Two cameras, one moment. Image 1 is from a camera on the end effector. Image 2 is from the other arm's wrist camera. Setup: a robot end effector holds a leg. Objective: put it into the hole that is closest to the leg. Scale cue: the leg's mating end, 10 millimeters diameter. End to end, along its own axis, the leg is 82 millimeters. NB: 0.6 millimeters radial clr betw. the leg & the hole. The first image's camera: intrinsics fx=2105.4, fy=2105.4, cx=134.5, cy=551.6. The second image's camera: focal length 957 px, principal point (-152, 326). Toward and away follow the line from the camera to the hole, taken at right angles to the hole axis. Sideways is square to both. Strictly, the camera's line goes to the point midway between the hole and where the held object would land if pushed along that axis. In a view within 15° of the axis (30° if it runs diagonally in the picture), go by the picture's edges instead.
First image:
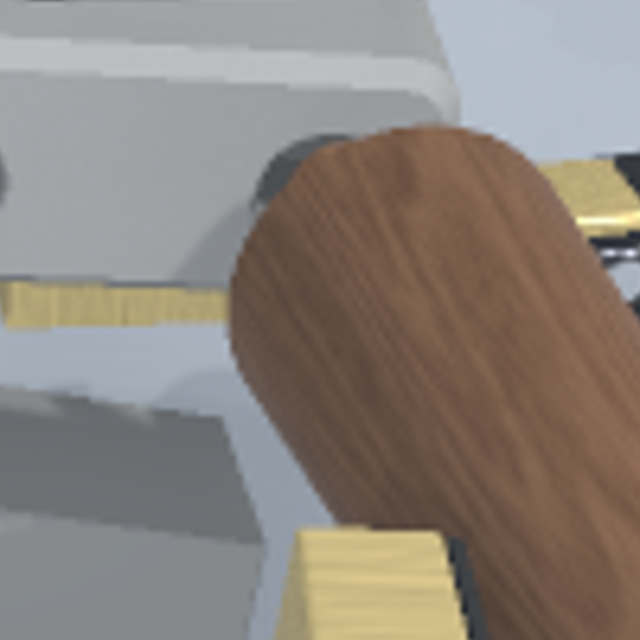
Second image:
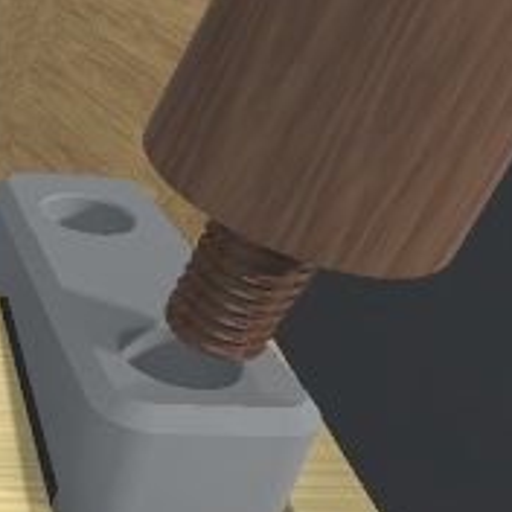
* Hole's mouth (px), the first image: (324, 200)
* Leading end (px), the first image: (339, 196)
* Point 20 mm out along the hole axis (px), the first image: (358, 341)
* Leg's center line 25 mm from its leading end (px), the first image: (438, 350)
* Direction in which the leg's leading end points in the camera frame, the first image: [-0.20, -0.57, 0.80]
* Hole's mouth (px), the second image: (178, 353)
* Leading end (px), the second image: (211, 329)
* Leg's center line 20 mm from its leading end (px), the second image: (315, 145)
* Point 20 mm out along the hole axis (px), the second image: (240, 160)
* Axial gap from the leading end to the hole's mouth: 3 mm
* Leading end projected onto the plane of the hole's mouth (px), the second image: (202, 356)
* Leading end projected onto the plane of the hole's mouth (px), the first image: (334, 176)
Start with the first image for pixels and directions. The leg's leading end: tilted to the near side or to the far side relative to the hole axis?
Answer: Far side
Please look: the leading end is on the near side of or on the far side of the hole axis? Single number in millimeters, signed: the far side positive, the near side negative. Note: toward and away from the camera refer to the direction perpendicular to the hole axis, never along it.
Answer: -2
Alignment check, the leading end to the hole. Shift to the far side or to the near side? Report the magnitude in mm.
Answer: 2 mm to the far side
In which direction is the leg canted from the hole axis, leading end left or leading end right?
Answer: Left
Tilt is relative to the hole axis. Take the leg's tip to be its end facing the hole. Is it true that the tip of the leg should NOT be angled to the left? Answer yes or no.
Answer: yes
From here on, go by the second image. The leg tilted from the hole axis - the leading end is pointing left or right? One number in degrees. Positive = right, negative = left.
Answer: -9
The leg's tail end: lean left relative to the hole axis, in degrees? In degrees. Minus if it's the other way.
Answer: -9
